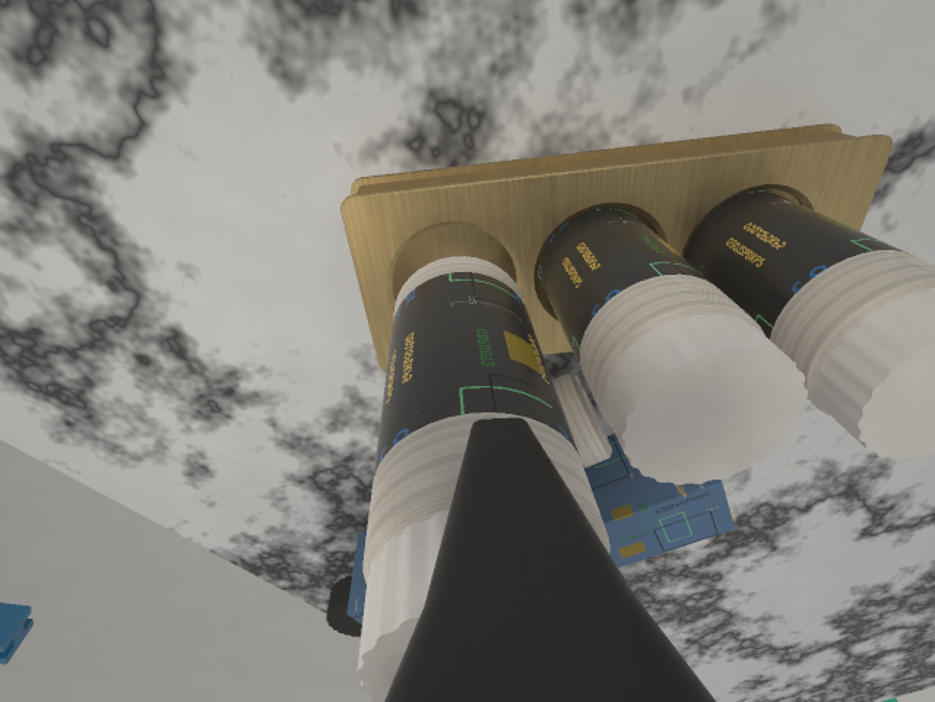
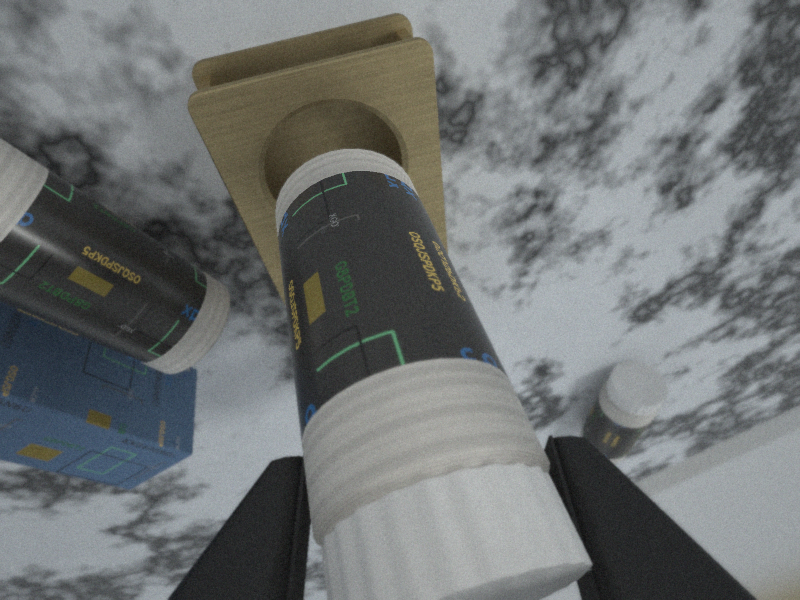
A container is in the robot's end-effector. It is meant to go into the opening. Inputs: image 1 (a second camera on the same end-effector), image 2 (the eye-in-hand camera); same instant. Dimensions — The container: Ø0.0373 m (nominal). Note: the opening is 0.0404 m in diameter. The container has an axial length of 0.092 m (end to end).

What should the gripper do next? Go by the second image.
It's lined up and straight, so push it straight in.
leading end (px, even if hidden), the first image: [459, 314]
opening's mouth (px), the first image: [455, 287]
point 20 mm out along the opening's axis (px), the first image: [458, 318]
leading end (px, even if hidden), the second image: [347, 210]
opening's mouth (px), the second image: [336, 174]
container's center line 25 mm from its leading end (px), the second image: [365, 272]
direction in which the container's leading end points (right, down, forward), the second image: [-0.25, -0.71, 0.66]
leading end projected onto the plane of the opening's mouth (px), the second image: [336, 175]
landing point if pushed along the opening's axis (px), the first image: [456, 287]
